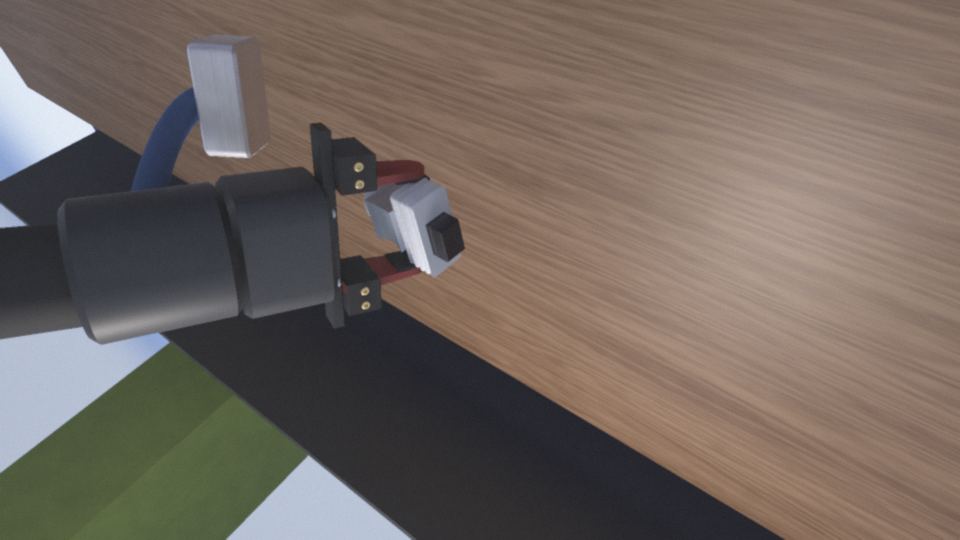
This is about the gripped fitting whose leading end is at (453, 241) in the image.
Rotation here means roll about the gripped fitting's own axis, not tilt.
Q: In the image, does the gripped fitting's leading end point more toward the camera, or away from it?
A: toward
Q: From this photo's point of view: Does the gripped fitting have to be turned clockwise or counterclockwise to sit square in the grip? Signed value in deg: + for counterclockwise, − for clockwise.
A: -18
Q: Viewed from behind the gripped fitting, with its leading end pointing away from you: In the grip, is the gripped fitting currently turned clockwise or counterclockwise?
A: clockwise
